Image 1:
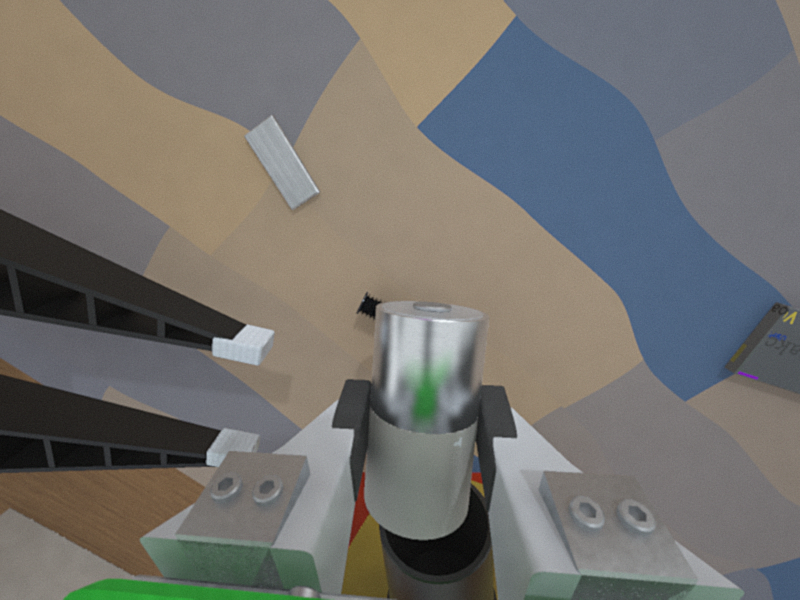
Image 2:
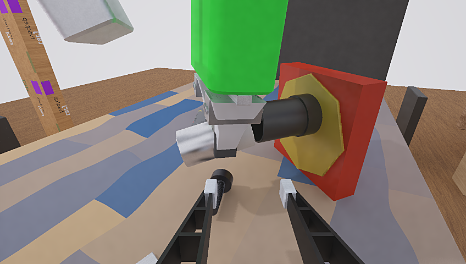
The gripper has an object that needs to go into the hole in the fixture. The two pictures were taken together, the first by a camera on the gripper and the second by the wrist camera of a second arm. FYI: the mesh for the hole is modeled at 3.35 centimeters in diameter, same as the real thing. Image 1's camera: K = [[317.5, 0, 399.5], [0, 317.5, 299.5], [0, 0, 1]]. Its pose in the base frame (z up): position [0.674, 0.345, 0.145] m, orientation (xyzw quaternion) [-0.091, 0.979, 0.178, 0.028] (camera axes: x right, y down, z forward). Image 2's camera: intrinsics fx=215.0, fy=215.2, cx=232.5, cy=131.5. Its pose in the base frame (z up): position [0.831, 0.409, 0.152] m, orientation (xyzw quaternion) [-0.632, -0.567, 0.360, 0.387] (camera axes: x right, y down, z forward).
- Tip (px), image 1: (415, 495)
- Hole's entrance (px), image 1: (435, 516)
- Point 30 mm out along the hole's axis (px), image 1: (429, 444)
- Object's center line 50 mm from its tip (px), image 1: (428, 344)
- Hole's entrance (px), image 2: (254, 123)
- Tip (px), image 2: (248, 127)
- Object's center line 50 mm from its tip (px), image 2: (194, 145)
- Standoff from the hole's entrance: 9 mm
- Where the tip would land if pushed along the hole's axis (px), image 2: (257, 126)
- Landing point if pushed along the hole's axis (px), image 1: (417, 514)
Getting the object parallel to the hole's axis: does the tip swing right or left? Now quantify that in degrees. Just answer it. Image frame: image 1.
Right, 9°
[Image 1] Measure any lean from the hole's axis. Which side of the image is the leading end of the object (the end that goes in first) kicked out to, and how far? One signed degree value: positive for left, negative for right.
9°
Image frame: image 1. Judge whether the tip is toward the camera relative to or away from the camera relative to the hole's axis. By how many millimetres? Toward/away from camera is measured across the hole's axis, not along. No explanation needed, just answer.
Away, 1 mm
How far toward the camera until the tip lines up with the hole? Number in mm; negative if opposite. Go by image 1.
1
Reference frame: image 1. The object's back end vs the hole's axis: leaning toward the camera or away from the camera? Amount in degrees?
Away, 12°
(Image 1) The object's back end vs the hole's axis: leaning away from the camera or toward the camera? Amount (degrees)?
Away, 12°
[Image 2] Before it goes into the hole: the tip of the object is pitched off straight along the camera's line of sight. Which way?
Toward the lens
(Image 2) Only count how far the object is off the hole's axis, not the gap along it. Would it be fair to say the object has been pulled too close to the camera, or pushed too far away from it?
pulled
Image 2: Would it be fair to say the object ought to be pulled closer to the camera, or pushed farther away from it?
pushed
